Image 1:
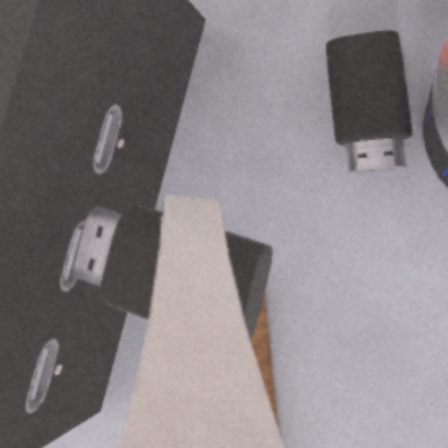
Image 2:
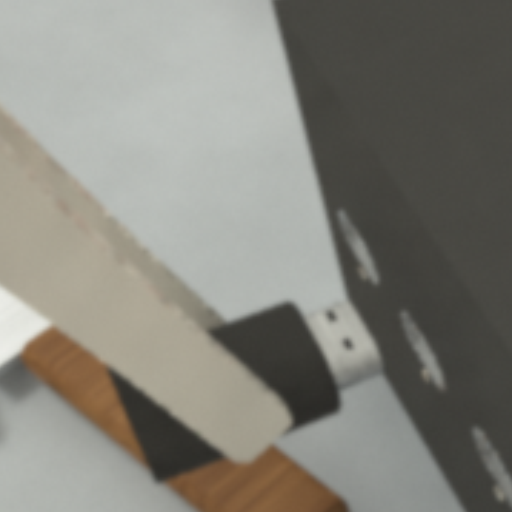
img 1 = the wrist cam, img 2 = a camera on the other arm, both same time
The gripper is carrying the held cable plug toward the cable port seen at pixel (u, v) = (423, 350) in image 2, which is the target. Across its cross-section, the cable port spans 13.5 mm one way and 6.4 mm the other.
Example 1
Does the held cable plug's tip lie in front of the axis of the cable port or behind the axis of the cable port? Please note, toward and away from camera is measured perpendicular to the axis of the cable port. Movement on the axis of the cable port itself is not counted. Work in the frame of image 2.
In front

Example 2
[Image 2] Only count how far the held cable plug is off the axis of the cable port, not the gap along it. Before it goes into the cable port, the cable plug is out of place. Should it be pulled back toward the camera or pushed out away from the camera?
Pushed out

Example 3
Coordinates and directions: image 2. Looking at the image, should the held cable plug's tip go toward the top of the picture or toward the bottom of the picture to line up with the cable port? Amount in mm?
5 mm down

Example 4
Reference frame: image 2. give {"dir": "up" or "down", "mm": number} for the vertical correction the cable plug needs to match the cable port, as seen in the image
{"dir": "down", "mm": 5}

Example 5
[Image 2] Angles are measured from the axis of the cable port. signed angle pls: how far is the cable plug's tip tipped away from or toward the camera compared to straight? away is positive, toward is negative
+2°

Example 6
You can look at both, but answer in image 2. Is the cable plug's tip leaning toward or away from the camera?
It's leaning away from the camera.

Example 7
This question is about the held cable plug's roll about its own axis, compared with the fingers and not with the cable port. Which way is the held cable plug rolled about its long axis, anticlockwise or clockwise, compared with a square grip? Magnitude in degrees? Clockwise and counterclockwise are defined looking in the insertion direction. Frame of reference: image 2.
20 deg clockwise
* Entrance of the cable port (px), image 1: (75, 255)
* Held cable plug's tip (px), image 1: (87, 241)
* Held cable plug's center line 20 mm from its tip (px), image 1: (189, 275)
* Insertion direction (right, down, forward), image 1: [-0.91, -0.21, 0.35]
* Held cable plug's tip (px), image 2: (366, 335)
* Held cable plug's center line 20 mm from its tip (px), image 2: (222, 391)
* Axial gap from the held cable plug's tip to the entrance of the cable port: 9 mm
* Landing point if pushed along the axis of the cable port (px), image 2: (428, 310)
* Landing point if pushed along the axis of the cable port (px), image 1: (44, 227)
